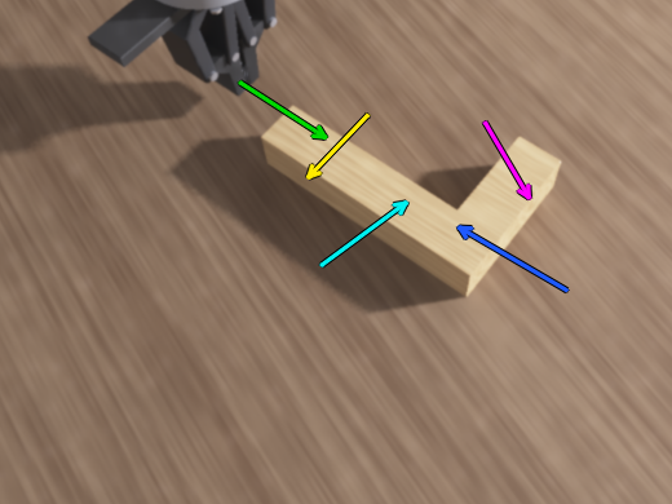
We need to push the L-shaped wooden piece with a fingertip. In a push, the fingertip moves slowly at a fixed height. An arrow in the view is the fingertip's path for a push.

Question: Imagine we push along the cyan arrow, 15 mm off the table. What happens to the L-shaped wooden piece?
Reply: It slides along with almost no turn.
